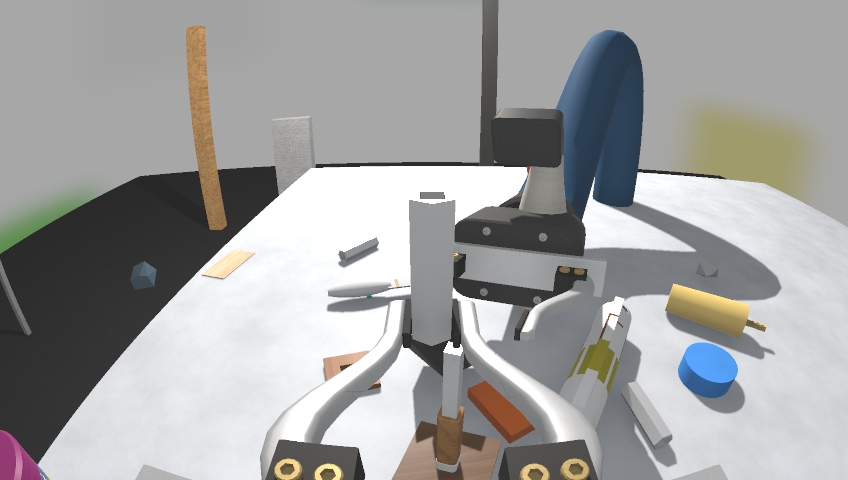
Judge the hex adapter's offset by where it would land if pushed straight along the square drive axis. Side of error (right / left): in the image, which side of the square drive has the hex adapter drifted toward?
Left

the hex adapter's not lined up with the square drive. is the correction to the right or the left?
to the right

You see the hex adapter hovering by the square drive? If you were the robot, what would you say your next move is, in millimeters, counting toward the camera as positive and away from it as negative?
-8 mm

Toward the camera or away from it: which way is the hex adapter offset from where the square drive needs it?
Toward

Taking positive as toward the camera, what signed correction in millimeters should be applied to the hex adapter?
-8 mm

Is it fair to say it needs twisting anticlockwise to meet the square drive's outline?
No
